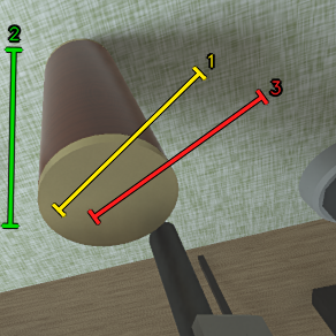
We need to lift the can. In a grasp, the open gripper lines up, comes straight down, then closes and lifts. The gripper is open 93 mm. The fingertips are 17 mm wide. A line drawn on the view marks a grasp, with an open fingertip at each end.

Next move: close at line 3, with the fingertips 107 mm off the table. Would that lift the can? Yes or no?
No
